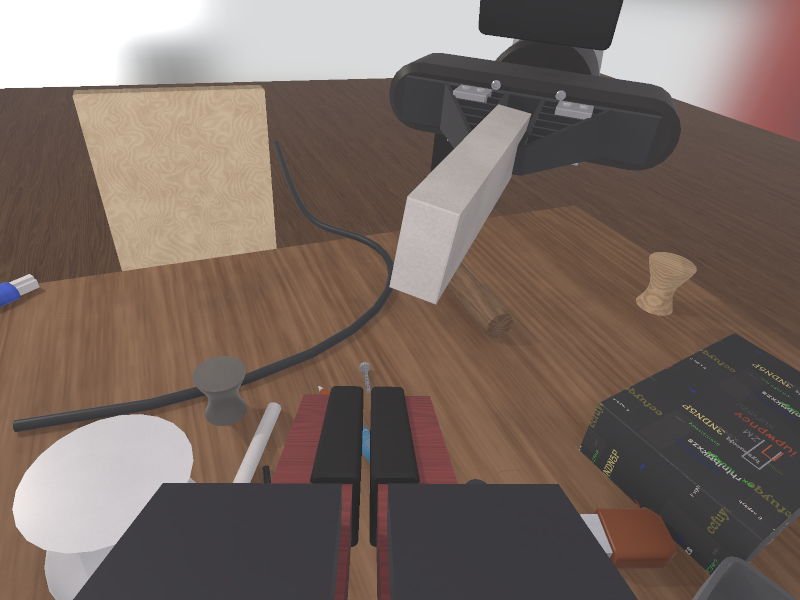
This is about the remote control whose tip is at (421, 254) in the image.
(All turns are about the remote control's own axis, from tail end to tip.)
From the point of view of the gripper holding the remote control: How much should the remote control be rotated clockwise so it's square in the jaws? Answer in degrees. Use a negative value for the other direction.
6
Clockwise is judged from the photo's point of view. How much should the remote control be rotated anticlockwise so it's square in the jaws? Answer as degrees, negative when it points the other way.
6
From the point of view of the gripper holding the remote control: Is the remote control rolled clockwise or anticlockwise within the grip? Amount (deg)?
6 degrees anticlockwise
